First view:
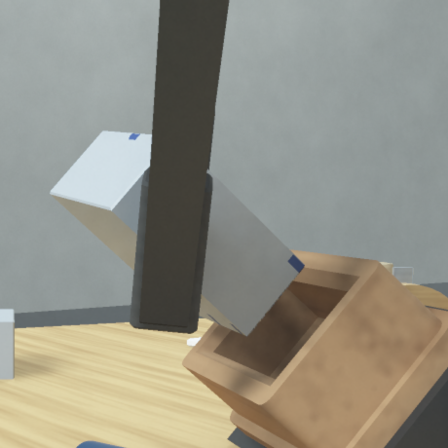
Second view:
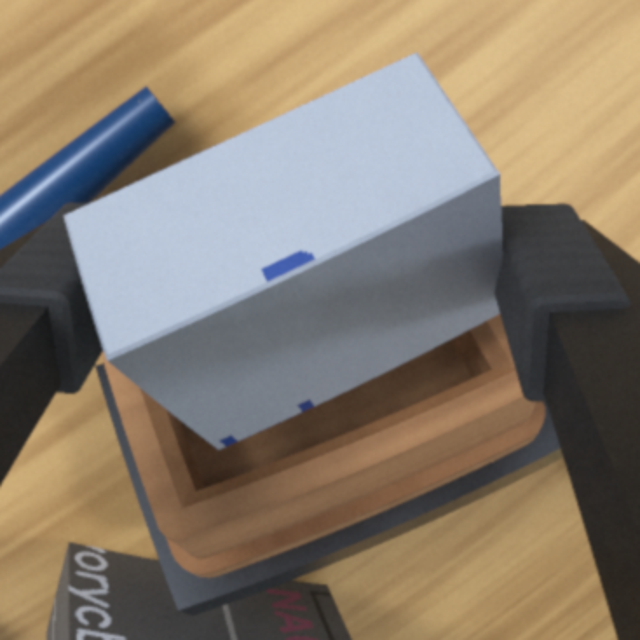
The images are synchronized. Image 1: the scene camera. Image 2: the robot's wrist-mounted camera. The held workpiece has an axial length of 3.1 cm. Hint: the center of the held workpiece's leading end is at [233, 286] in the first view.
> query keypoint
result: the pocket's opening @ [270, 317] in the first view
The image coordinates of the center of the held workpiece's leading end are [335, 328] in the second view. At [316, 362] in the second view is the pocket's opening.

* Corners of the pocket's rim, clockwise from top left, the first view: [267, 270], [347, 285], [274, 374], [205, 345]
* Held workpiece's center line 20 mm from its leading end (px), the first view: [154, 211]
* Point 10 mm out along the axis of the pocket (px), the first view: [229, 280]
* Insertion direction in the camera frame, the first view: [0.72, 0.66, 0.24]
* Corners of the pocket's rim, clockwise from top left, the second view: [145, 354], [426, 245], [493, 363], [192, 487]
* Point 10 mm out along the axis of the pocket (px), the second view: [309, 330]
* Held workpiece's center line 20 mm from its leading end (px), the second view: [298, 255]
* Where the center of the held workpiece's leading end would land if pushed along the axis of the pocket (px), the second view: [339, 354]
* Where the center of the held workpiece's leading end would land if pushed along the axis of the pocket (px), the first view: [265, 315]
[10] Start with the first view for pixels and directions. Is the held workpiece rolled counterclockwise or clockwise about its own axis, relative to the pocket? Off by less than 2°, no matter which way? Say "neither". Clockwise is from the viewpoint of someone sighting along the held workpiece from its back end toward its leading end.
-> neither
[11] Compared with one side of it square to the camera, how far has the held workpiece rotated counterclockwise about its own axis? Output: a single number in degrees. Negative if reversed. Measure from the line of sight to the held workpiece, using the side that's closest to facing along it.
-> 10
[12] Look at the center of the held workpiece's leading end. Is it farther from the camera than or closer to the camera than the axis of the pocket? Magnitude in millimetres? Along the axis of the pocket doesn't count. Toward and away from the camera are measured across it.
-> 3.0 mm farther
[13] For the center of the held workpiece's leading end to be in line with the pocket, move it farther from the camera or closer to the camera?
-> Closer
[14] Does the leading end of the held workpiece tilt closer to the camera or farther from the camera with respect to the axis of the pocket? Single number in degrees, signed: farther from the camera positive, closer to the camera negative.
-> 7
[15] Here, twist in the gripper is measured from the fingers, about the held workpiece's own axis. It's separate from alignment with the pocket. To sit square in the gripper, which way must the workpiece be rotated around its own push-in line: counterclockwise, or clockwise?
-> It must be rotated clockwise, by 25 degrees.
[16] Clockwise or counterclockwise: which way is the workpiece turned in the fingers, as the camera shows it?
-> counterclockwise
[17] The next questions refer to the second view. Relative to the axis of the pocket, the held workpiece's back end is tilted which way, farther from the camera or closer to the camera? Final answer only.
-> Closer
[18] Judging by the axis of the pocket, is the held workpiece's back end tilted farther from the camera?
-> No
